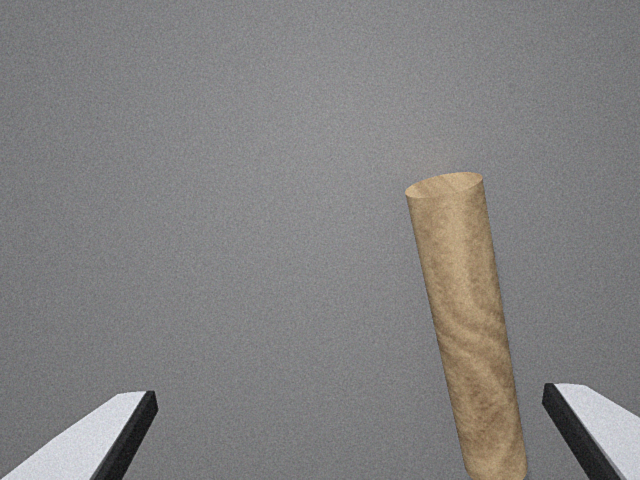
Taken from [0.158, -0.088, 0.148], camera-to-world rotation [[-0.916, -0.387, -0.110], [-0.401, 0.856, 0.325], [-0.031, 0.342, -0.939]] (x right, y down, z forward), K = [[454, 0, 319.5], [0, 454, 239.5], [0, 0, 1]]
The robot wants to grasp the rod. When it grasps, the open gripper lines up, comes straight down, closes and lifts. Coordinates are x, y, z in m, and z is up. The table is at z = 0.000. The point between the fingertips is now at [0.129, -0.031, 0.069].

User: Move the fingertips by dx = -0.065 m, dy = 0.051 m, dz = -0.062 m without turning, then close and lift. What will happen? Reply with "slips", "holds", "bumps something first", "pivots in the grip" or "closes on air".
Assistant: holds
